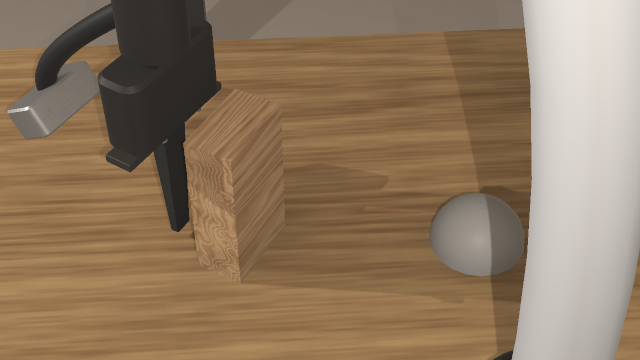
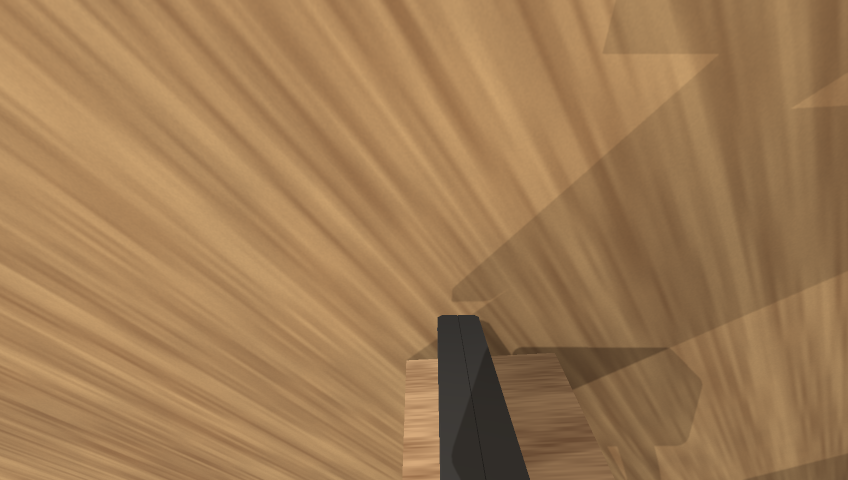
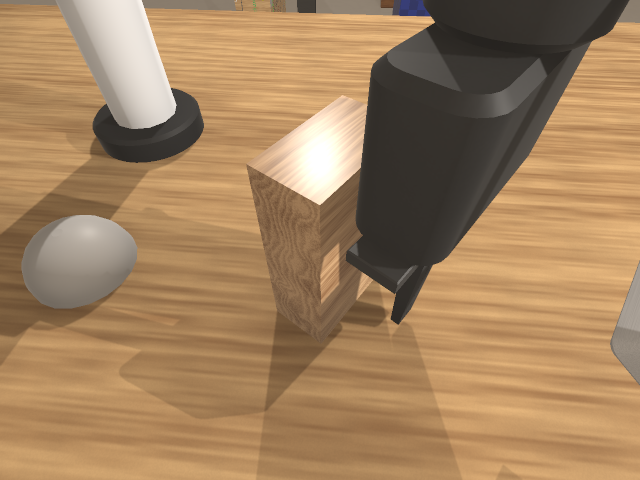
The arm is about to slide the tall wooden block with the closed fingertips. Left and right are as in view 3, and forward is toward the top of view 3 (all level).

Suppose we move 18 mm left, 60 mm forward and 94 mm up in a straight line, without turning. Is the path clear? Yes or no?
No
